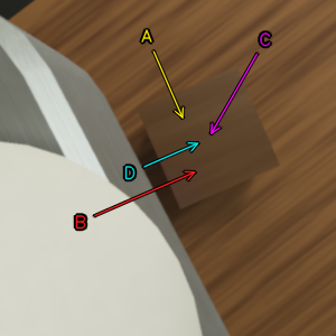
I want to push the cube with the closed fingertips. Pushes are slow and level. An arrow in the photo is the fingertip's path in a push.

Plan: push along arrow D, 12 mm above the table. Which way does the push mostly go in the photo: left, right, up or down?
right

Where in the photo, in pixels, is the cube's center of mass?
(208, 138)

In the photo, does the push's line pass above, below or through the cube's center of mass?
Through it

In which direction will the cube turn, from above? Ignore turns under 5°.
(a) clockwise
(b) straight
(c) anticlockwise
b
